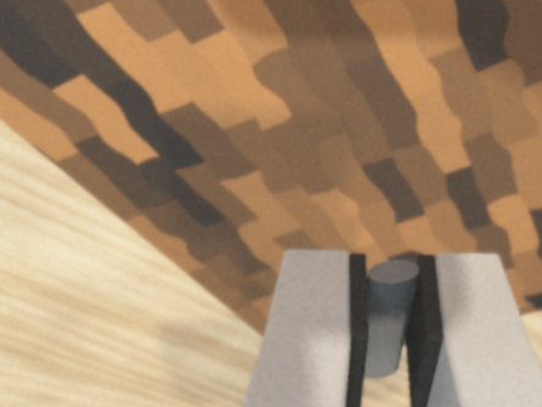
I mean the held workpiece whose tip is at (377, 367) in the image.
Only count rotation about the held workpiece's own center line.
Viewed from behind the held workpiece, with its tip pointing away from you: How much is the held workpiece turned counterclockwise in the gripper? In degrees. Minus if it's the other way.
12
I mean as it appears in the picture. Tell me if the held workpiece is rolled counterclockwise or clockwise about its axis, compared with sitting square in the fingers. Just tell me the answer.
counterclockwise
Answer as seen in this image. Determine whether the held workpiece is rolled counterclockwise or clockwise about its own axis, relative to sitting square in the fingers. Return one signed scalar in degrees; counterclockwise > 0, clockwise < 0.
12
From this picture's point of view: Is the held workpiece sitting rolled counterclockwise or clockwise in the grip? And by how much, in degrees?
12° counterclockwise
